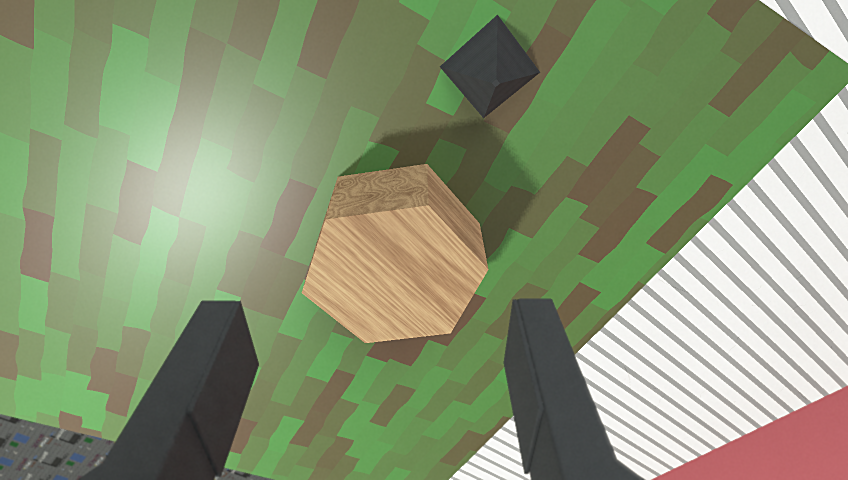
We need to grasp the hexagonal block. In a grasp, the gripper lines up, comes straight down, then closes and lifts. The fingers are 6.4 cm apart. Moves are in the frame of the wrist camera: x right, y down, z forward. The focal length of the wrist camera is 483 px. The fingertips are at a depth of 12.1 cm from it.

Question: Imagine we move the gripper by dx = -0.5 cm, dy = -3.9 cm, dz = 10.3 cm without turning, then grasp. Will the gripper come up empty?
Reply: Yes

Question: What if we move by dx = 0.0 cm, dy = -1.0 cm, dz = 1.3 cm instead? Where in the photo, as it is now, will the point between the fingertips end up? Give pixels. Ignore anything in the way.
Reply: [383, 288]

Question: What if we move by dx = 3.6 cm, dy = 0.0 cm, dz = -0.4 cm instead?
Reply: [528, 336]

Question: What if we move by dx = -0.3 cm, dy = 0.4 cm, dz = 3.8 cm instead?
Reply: [382, 322]

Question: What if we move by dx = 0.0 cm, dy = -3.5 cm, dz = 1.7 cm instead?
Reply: [385, 200]

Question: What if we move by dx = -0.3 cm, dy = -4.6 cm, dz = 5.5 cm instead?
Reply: [385, 176]

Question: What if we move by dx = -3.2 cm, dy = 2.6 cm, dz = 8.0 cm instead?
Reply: [320, 359]

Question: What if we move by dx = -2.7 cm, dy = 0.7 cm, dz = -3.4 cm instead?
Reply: [210, 407]
